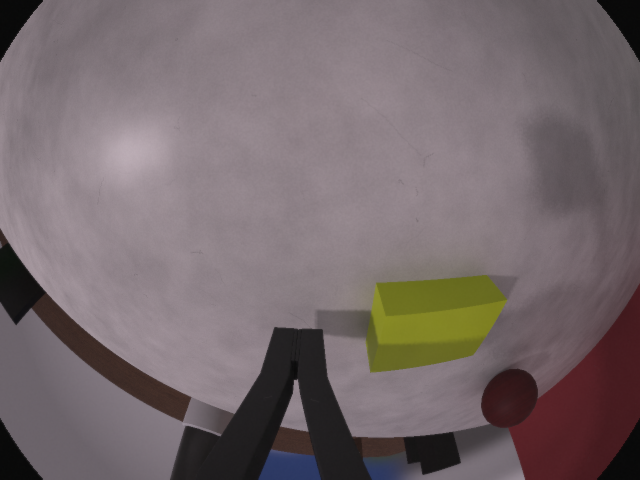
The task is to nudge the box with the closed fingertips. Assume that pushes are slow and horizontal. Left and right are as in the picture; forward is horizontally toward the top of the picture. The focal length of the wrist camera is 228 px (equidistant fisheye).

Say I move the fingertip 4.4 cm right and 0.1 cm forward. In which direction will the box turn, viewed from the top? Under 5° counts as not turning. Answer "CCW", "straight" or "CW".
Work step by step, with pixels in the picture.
The push goes from (299, 340) to (388, 337).
In the picture, it goes mostly right.
The center of mass is at (433, 325). Projected to the push's height, it's at (436, 331).
The push's line passes through the center of mass.
Pushing right, through the center of mass, slides it with almost no turn.
Answer: straight

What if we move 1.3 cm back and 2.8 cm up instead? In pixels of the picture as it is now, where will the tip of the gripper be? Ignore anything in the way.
(296, 401)
